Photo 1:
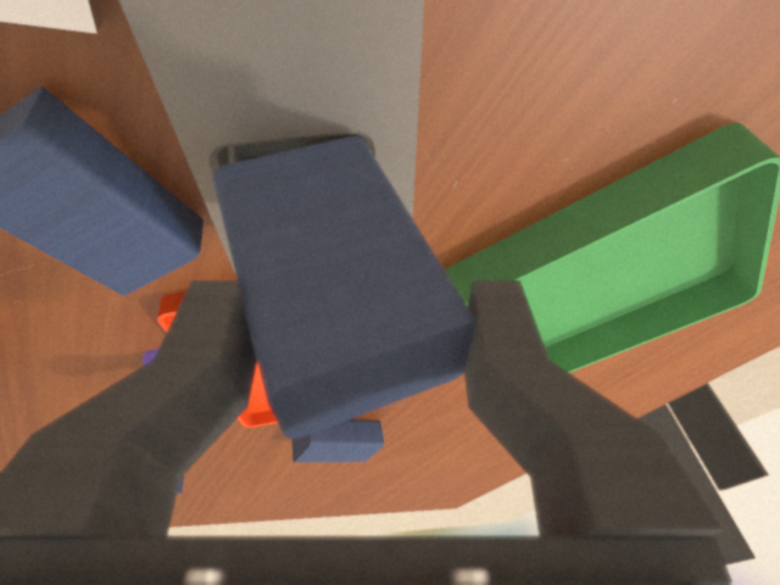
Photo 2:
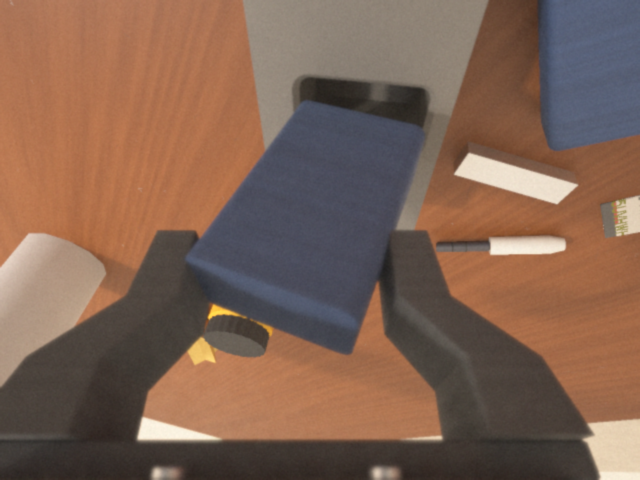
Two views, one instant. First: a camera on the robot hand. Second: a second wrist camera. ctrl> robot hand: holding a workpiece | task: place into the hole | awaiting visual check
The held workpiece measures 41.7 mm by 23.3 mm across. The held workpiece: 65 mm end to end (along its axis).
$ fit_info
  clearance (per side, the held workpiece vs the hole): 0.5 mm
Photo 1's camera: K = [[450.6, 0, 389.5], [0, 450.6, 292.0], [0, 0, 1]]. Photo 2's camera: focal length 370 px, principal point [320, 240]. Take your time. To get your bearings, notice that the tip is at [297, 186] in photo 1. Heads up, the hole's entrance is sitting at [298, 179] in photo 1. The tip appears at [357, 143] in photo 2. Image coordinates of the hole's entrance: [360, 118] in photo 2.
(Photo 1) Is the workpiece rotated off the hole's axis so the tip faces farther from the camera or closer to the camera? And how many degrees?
Farther, 1.3°
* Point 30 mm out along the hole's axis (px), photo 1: [304, 252]
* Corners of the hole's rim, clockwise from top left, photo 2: [297, 78], [433, 91], [417, 154], [300, 141]

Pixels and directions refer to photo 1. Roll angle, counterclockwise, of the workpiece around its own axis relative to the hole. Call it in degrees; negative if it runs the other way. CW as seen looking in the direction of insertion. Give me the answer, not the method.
0.0
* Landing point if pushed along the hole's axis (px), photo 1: [295, 168]

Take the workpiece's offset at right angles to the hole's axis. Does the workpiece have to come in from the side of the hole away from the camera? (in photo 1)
No
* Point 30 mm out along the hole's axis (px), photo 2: [349, 179]
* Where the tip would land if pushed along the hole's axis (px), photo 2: [360, 128]
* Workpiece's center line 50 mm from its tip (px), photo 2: [296, 258]
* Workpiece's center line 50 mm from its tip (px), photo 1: [355, 323]
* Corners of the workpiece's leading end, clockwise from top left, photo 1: [208, 168], [365, 133], [368, 199], [233, 235]
